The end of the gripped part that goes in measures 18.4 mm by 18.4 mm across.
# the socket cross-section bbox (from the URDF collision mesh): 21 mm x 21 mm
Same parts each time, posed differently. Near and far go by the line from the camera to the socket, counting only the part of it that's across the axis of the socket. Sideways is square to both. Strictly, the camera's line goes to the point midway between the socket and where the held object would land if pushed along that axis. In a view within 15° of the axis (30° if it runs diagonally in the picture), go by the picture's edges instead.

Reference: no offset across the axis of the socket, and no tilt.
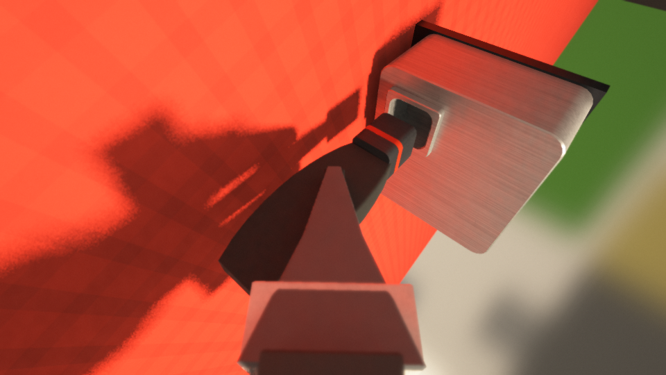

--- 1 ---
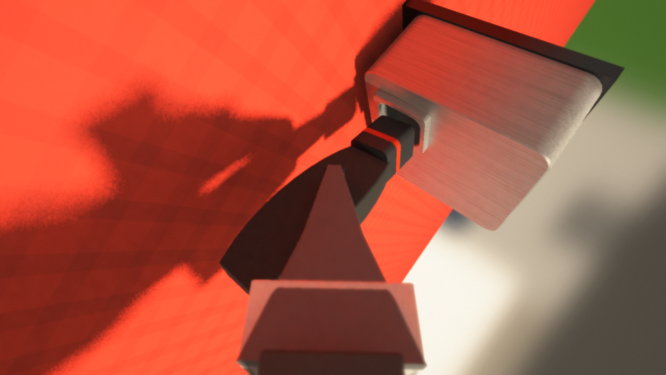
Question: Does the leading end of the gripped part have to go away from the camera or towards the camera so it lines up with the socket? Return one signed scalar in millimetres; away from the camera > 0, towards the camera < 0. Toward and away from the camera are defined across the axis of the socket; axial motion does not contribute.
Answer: -0.6
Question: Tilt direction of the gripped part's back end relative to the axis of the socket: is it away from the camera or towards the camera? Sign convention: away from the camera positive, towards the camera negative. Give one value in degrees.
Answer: -17.7
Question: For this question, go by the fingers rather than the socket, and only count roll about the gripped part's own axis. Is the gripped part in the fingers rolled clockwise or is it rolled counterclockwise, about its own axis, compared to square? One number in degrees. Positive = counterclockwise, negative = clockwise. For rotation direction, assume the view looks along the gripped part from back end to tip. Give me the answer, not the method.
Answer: 8.3
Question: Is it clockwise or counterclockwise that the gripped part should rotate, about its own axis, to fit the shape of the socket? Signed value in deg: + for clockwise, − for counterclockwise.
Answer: 8.3
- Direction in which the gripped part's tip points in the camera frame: [0.65, -0.59, 0.48]

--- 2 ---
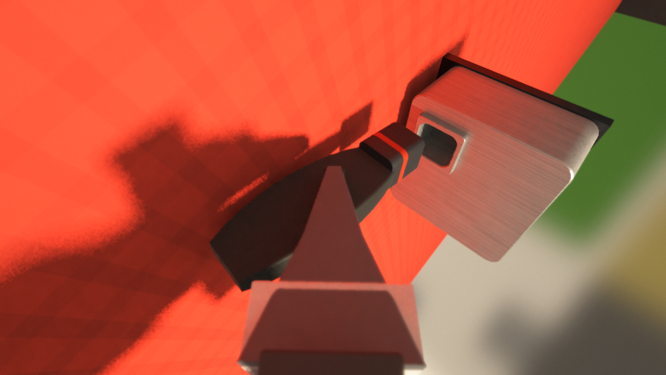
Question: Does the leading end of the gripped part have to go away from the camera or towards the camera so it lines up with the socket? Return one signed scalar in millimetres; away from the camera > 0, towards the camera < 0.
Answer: 15.5
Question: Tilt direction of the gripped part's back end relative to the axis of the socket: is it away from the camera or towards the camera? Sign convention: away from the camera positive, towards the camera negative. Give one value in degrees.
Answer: 0.0
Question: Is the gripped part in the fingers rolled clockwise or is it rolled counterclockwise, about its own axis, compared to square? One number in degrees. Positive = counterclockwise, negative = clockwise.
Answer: 0.2
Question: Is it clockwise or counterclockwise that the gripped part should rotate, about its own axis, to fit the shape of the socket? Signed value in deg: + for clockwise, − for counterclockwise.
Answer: 0.0
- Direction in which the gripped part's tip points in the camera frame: [0.75, -0.48, 0.46]

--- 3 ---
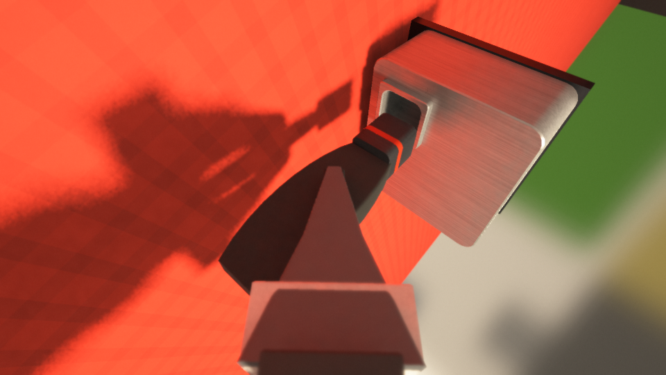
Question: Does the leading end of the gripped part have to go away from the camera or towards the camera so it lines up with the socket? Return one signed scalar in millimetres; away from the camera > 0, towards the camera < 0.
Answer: 4.4
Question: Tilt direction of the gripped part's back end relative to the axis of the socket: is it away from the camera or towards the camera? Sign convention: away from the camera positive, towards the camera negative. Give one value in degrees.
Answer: -0.9
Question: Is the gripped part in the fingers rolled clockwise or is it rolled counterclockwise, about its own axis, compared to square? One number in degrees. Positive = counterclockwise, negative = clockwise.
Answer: 0.0
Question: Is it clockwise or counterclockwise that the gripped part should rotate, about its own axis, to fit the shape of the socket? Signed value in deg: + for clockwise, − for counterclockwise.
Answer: 0.1
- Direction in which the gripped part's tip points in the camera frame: [0.65, -0.59, 0.48]

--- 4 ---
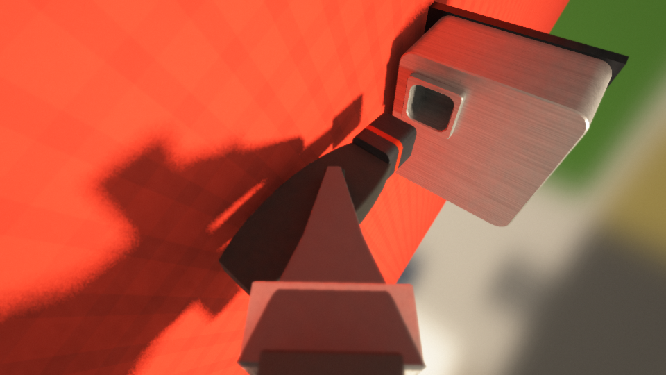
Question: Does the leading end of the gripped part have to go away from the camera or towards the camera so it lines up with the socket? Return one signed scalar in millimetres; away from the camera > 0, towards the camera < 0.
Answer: -1.5
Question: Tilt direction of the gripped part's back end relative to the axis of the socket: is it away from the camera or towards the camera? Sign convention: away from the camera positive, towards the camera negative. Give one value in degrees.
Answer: -3.4
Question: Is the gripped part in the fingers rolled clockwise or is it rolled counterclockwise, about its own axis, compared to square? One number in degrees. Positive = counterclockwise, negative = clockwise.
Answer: 0.0
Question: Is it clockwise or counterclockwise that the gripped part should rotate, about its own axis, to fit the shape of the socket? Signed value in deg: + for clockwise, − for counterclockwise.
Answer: 0.0
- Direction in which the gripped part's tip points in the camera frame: [0.65, -0.59, 0.48]

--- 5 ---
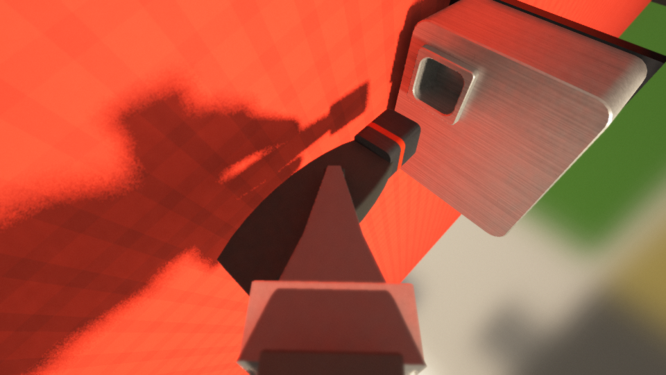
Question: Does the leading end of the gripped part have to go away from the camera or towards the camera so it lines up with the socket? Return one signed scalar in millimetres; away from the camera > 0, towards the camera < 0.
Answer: -11.4
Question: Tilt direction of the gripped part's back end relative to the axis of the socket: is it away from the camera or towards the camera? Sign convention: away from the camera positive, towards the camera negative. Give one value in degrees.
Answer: 1.5
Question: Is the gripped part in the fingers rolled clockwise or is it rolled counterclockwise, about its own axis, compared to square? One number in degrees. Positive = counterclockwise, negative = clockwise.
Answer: 0.0
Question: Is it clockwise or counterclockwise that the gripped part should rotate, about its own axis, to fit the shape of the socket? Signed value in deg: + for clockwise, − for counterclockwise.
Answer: 2.0
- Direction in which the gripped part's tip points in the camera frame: [0.68, -0.60, 0.41]

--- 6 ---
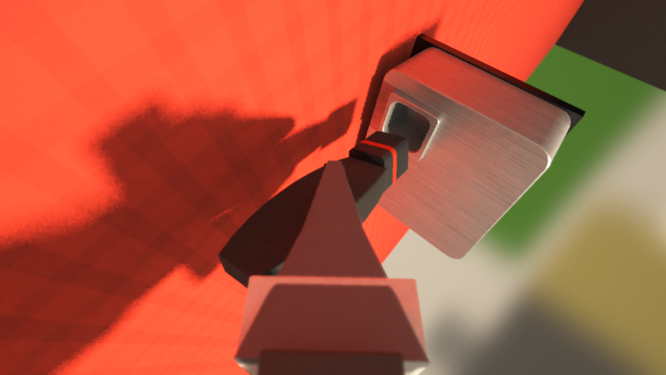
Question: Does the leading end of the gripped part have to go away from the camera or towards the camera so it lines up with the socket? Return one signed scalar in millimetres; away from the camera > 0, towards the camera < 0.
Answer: -4.8
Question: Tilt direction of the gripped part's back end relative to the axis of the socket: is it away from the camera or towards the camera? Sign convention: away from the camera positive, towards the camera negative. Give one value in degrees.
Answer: -2.7
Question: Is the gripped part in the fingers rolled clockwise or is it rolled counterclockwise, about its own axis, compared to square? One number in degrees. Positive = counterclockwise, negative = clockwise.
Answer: 15.5
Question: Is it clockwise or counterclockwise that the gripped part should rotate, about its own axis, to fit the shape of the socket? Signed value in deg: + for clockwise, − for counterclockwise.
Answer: 20.7
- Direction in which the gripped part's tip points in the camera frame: [0.63, -0.47, 0.61]
